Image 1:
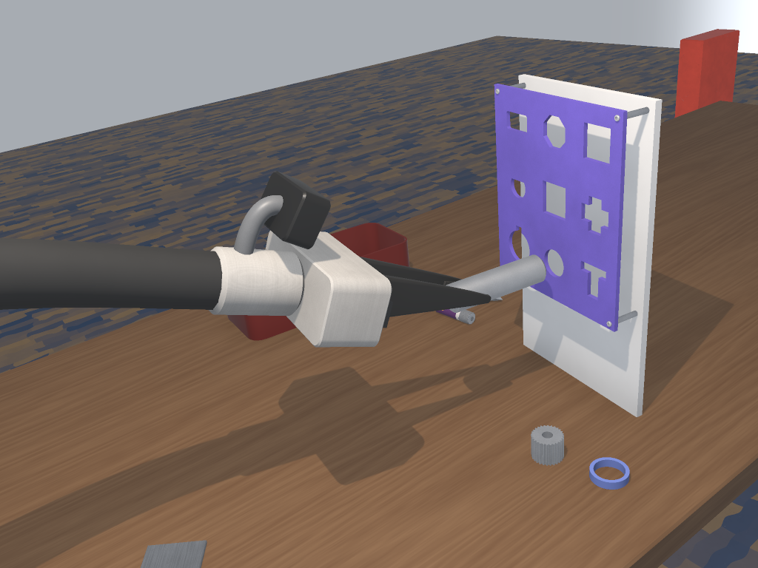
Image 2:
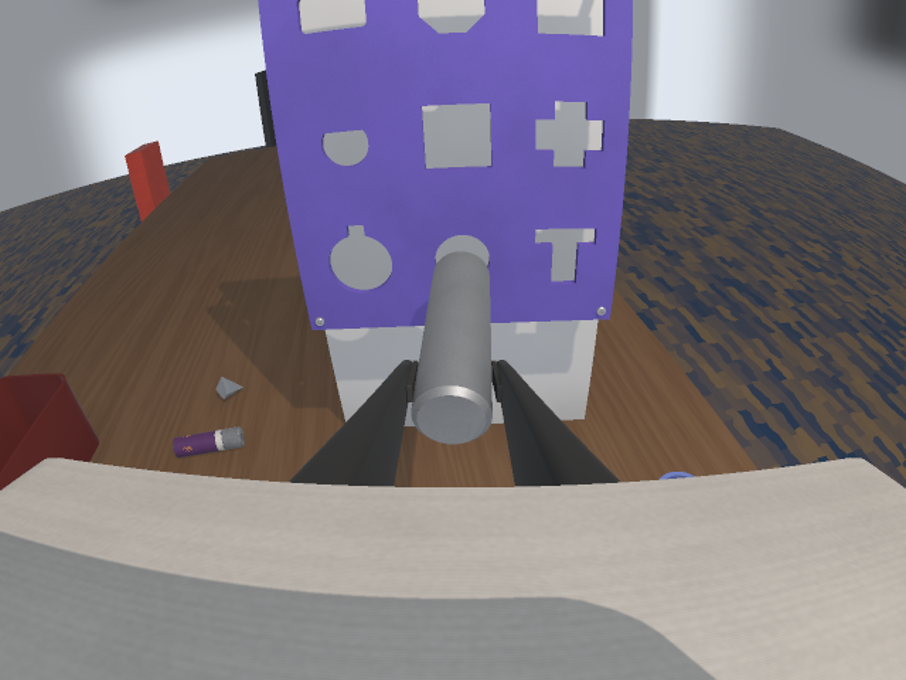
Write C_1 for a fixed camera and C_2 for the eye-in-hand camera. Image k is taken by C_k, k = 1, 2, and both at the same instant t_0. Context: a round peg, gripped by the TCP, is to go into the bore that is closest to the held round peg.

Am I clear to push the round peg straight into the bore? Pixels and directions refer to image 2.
No. Swing the round peg's rear end 3° right and 2° toward the camera, pivoting on its tip. Shift the round peg 0.7 mm right and 0.6 mm away from the camera. Then guide it straight in.
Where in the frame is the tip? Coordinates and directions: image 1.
[538, 267]
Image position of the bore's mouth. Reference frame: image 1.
[553, 263]
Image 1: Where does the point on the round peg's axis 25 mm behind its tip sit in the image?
[515, 276]
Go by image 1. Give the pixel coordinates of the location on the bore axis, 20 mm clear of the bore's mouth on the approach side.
[536, 269]
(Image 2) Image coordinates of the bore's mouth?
[462, 260]
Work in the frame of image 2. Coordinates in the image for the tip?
[461, 274]
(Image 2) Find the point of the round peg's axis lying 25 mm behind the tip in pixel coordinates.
[459, 303]
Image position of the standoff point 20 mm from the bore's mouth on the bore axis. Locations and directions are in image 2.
[463, 279]
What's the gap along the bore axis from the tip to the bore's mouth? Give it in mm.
16.2 mm
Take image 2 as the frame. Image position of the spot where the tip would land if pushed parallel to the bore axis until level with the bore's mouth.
[461, 259]
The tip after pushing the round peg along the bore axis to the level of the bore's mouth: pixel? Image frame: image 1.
[553, 262]
